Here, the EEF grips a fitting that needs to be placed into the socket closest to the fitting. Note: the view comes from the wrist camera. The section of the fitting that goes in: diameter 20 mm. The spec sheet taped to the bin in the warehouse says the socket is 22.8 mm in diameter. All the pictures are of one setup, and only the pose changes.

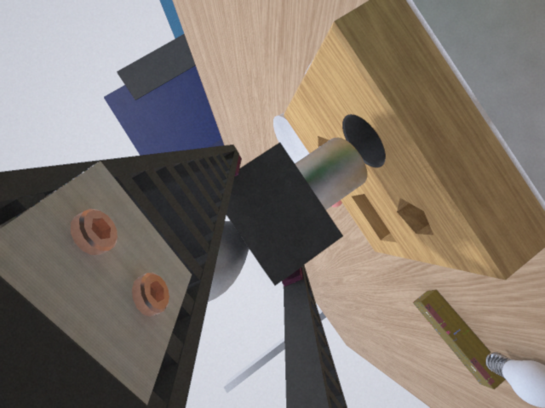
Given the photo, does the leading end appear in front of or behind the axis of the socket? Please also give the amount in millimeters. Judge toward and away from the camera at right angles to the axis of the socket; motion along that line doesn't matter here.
In front, 7 mm

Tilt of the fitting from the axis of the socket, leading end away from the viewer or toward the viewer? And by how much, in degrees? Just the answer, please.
0 degrees

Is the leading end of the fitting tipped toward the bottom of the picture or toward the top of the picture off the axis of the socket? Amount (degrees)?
0 degrees

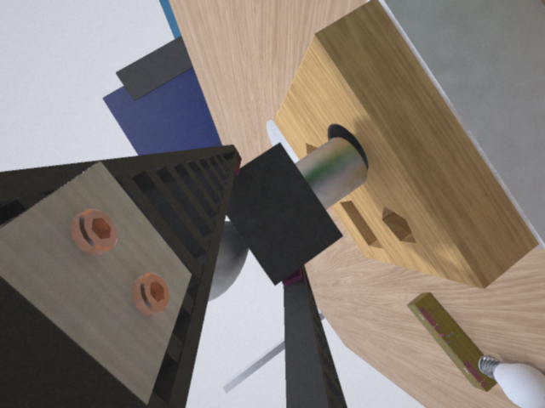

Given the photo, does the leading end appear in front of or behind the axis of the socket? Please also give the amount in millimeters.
In front, 9 mm

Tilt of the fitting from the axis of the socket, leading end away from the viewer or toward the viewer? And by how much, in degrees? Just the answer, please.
0 degrees

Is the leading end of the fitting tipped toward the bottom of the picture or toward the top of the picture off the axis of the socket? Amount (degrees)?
0 degrees

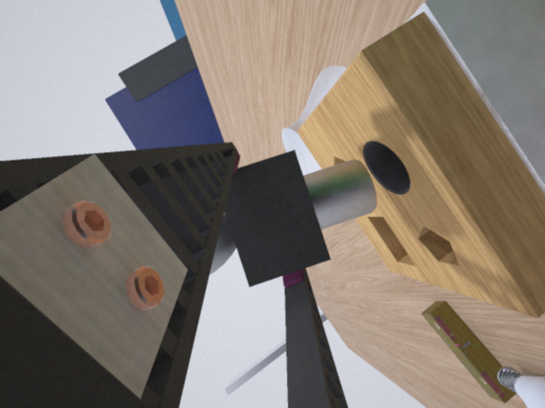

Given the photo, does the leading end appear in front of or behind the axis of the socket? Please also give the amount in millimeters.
In front, 7 mm

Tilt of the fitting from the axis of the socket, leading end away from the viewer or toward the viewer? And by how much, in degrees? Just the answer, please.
Toward, 3 degrees

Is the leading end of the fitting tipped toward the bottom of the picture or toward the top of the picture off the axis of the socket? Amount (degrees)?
Down, 17 degrees

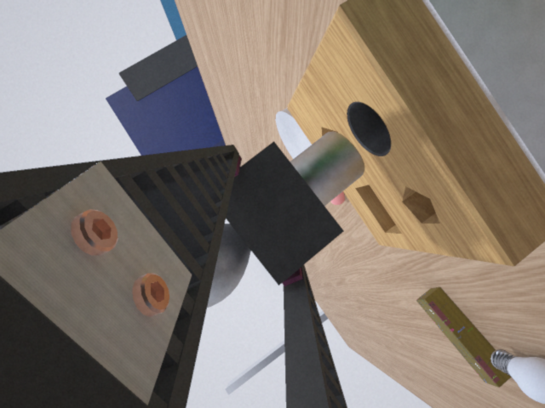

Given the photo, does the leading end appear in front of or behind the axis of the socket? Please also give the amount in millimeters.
In front, 6 mm

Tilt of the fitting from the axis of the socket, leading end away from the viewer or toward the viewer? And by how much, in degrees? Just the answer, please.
Toward, 1 degree

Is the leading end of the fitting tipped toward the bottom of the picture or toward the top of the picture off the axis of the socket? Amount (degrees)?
Up, 4 degrees

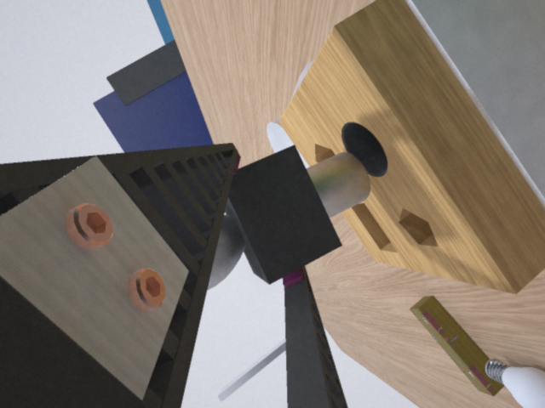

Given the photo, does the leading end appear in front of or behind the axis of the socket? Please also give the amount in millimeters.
Behind, 2 mm

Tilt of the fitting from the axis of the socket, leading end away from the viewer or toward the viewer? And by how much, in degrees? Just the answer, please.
Away, 5 degrees

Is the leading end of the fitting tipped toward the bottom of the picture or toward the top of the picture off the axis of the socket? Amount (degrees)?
Down, 9 degrees

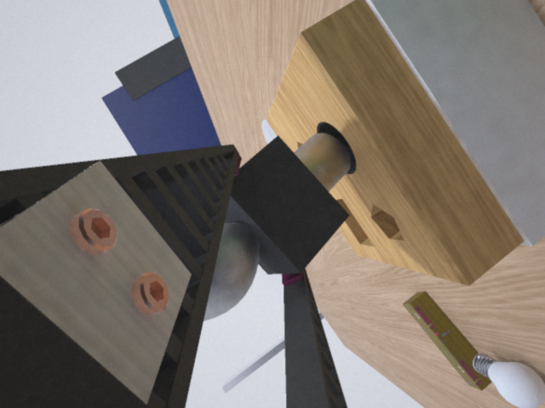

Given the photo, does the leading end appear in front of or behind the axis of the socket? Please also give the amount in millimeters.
0 mm

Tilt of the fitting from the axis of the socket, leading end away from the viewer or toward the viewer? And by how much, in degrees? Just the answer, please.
Away, 17 degrees

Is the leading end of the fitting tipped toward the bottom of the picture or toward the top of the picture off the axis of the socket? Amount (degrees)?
Up, 9 degrees
